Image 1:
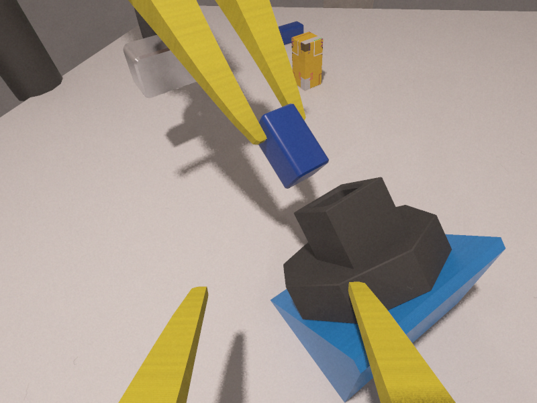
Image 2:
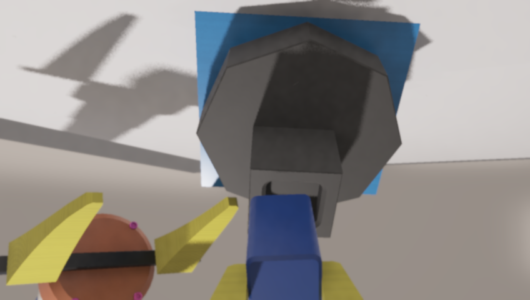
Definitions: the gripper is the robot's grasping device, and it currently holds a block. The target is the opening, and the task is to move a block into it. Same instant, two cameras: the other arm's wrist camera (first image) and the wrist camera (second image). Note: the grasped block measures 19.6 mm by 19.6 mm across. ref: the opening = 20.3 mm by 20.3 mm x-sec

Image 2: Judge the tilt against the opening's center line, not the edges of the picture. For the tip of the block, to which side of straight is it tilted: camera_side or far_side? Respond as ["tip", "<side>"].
["tip", "far_side"]

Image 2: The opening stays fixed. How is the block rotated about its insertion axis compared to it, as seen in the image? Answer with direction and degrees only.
counterclockwise 5.9 degrees

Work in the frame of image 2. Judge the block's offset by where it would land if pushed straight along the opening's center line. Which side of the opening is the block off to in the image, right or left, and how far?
Left, 4.2 mm

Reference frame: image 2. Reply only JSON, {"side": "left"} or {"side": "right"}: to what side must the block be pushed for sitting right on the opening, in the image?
{"side": "right"}

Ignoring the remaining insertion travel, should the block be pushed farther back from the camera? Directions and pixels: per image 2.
Yes.

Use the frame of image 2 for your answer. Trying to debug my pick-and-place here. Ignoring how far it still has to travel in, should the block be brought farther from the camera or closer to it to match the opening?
Farther

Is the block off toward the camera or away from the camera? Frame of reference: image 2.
toward the camera
